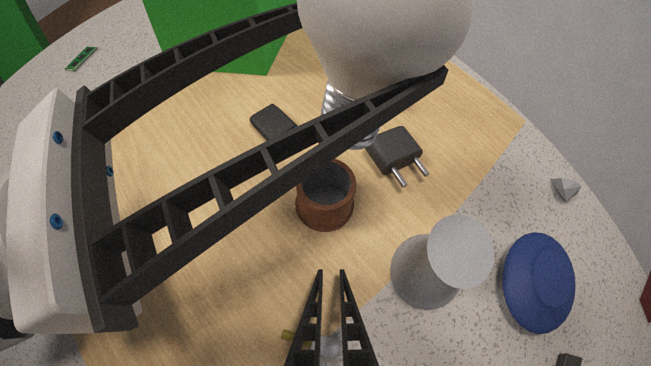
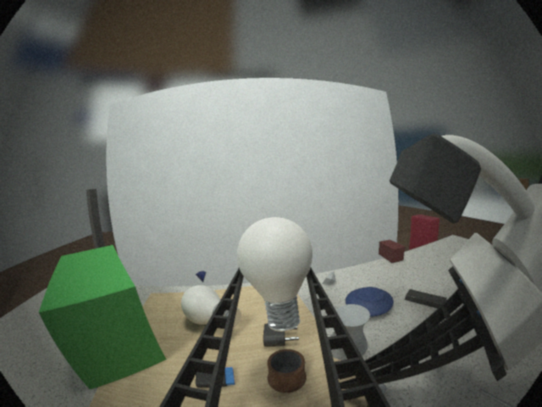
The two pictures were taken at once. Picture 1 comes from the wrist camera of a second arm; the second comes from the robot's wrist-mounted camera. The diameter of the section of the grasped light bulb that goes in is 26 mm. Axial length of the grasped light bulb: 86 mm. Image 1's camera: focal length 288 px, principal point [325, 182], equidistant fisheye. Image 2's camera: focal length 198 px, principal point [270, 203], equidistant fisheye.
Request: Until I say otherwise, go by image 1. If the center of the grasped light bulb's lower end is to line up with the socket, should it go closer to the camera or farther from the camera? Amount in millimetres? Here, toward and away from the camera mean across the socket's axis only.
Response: Closer, 5 mm
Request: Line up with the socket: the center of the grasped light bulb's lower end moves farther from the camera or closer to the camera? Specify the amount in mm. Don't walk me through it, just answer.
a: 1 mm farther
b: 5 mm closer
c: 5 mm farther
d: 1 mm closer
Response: b
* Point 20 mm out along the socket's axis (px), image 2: [285, 347]
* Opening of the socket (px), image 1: [326, 182]
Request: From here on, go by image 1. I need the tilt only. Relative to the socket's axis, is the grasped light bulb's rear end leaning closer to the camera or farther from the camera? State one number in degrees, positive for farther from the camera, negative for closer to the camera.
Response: 9
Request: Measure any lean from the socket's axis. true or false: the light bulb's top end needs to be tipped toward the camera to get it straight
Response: true
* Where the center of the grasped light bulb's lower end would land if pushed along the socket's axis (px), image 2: [285, 354]
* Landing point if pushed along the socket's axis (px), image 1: [340, 176]
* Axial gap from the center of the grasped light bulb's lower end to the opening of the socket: 41 mm
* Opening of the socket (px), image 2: [286, 361]
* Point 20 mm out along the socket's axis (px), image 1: [327, 162]
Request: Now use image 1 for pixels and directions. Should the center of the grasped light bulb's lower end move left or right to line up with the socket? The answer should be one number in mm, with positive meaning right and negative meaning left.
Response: -7
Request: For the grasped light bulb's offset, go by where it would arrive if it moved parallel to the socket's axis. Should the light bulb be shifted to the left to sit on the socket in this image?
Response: Yes
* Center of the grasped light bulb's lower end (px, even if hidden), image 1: [347, 129]
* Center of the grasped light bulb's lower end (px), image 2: [284, 323]
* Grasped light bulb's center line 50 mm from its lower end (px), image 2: [276, 265]
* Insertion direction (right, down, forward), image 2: [0.07, 0.99, 0.10]
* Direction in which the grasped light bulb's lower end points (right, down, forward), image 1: [-0.16, 0.59, 0.80]
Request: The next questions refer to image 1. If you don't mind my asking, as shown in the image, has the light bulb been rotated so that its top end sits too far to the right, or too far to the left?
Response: Its top end sits 6° too far to the right.
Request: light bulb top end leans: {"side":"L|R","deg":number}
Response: {"side":"R","deg":6}
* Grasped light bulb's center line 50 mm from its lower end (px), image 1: [378, 23]
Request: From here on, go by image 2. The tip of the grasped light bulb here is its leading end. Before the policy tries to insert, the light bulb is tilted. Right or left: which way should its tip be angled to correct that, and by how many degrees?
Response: Left, 4 degrees
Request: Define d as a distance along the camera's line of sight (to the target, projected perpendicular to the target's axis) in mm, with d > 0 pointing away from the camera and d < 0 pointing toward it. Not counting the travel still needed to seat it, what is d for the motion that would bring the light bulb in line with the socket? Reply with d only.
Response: -9
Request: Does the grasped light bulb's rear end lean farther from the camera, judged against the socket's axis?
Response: Yes
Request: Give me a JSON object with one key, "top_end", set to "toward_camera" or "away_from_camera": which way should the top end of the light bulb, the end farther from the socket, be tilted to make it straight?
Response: {"top_end": "toward_camera"}
